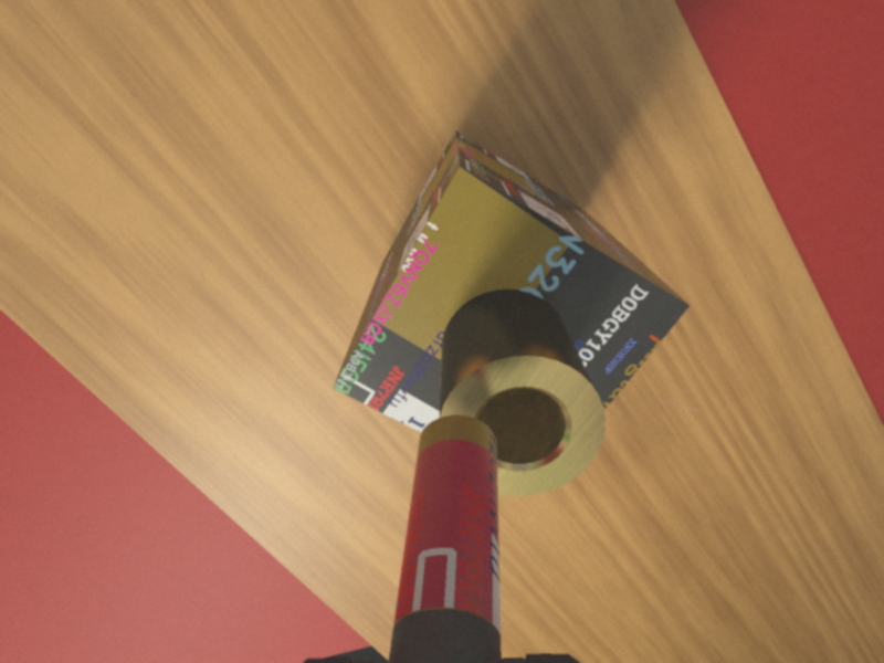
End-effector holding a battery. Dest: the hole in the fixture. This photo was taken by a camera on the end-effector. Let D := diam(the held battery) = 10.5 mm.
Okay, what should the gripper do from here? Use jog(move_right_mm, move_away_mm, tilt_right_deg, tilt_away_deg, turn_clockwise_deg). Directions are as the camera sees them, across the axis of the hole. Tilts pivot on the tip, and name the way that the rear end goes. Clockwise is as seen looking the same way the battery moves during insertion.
jog(9.0, 3.0, 4, -10, 0)

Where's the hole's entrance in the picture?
(521, 430)

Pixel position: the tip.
(458, 441)

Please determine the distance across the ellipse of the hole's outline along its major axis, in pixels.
90 px

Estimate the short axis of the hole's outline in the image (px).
75 px

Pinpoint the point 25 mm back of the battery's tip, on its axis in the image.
(447, 626)

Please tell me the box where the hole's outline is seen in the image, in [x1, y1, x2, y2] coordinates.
[476, 391, 566, 467]

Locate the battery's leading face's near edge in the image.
(453, 414)

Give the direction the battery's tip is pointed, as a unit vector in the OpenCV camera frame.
[0.07, -0.56, 0.82]

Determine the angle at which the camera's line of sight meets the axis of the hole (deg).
34°

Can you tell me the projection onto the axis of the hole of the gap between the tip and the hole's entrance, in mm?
6 mm

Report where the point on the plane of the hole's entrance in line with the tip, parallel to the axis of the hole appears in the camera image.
(457, 419)

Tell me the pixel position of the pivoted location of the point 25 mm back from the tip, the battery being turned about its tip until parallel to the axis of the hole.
(461, 596)
